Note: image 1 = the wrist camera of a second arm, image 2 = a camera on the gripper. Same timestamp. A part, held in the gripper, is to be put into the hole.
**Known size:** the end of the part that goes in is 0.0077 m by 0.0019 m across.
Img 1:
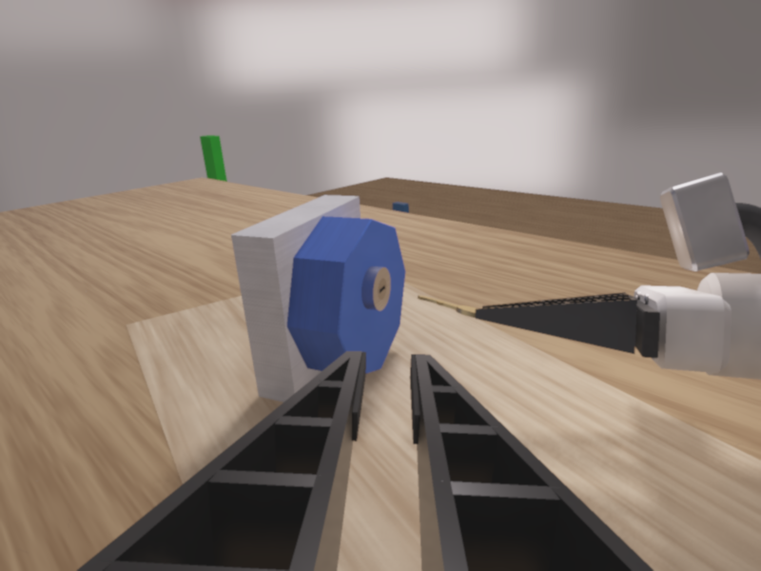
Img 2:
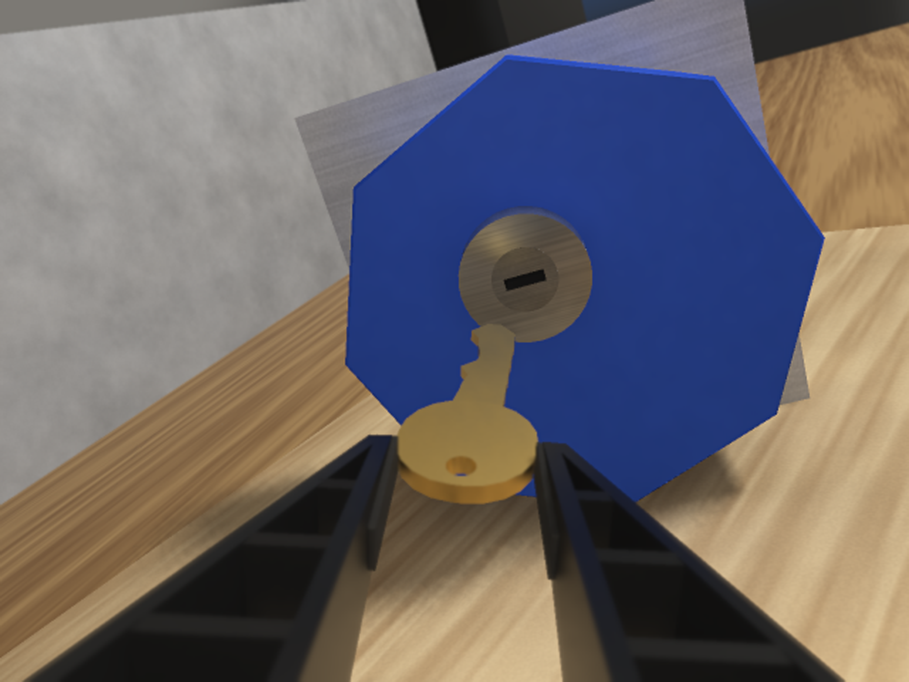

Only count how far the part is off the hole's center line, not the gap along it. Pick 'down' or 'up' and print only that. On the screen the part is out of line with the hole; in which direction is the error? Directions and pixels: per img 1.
down
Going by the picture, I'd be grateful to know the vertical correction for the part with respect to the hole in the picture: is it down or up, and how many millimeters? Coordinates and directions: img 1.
Up, 2.2 mm
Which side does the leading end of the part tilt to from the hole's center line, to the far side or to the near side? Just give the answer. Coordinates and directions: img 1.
far side
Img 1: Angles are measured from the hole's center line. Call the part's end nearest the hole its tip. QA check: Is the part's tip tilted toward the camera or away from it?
The tip is tilted 3.8° away from the camera.
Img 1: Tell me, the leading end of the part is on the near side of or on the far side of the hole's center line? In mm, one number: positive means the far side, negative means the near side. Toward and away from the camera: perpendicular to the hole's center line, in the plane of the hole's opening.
-5.4
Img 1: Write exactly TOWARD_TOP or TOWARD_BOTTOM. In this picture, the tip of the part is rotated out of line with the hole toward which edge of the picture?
TOWARD_TOP
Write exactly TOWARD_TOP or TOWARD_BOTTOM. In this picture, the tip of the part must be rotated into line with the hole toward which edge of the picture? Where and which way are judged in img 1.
TOWARD_BOTTOM
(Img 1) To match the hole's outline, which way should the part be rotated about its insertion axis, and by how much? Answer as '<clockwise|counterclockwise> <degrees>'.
counterclockwise 18.9
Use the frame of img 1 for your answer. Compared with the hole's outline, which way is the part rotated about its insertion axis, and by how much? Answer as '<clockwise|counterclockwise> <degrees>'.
clockwise 18.9
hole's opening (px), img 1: [382, 289]
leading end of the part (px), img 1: [418, 296]
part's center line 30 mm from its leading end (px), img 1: [465, 310]
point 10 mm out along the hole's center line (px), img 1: [397, 290]
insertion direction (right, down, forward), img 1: [-0.91, -0.10, 0.39]
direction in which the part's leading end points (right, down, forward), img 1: [-0.86, -0.25, 0.45]
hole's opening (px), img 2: [524, 280]
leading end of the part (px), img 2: [494, 329]
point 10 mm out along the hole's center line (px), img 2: [525, 294]
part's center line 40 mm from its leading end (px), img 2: [461, 473]
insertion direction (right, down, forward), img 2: [0.07, -0.35, 0.93]
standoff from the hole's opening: 25.9 mm
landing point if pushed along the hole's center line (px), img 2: [497, 286]
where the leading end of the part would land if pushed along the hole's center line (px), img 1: [378, 292]
